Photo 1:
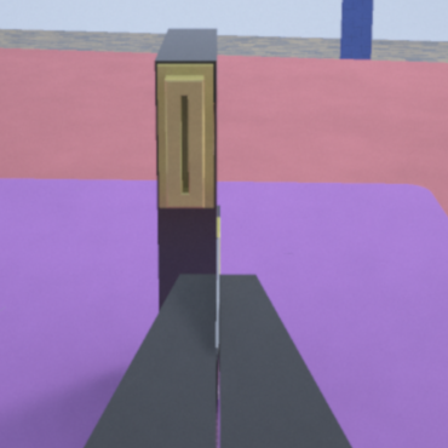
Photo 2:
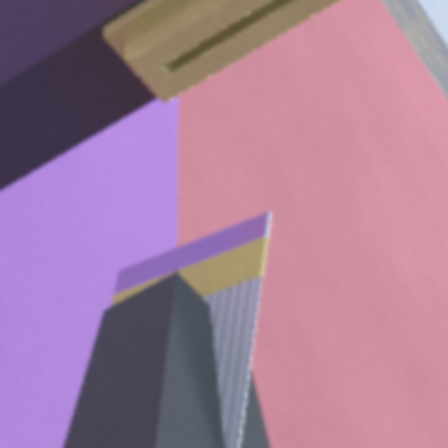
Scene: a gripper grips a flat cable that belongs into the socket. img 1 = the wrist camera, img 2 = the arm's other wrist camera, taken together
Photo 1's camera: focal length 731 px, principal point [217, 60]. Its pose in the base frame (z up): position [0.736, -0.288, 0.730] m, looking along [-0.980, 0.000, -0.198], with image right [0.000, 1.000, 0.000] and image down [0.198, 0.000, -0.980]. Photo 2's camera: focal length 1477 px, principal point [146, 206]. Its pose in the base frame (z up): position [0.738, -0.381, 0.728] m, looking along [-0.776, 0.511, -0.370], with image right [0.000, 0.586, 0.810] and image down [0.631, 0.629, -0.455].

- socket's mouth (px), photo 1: [184, 145]
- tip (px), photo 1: [218, 253]
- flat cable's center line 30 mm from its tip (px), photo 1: [217, 375]
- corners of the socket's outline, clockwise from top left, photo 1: [180, 95], [187, 95], [188, 193], [181, 193]
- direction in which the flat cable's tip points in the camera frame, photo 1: [0.01, -0.37, 0.93]
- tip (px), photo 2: [192, 242]
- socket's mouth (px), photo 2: [241, 26]
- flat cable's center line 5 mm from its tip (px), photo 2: [187, 274]
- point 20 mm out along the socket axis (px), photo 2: [250, 120]
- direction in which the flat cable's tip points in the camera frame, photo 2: [0.15, -0.70, 0.70]
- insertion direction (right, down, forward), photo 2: [0.00, -0.63, 0.78]
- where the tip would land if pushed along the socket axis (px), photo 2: [188, 117]
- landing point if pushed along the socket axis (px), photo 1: [218, 201]
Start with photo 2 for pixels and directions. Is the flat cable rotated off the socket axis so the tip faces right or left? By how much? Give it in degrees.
right, 9°
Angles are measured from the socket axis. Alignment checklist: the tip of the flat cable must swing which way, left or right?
left
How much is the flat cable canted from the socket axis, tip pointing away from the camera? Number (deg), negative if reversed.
-5
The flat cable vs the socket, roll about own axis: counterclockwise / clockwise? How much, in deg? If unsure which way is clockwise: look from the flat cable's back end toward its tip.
0°
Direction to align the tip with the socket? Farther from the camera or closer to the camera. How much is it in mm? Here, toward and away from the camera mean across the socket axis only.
closer, 13.3 mm
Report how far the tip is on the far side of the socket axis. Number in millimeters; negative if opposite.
13.3
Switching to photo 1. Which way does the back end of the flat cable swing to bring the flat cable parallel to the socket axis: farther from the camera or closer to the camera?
closer
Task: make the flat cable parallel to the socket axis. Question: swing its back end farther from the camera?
no
